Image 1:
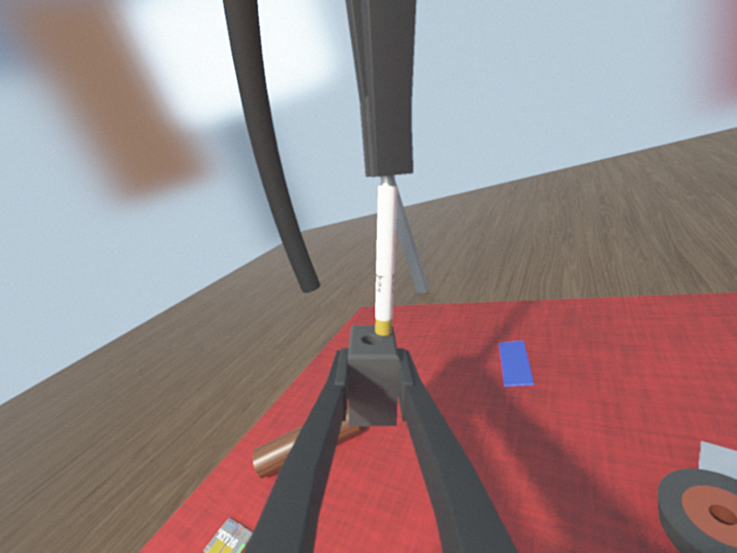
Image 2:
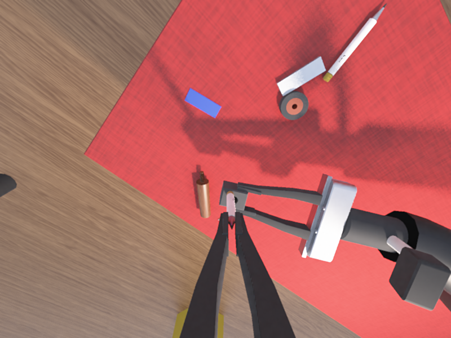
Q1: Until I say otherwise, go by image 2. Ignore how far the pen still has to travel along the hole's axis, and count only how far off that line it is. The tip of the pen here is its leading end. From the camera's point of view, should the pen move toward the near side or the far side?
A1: Toward the far side.
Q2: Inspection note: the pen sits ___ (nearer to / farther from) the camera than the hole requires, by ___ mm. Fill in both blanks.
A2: Nearer to, 9 mm
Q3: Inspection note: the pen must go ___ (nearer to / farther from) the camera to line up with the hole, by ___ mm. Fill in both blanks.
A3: Farther from, 9 mm
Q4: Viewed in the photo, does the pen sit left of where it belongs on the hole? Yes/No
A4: Yes
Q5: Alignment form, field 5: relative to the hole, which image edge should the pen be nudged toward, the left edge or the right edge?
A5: Right edge
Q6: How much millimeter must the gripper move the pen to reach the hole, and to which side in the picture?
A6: 4 mm to the right
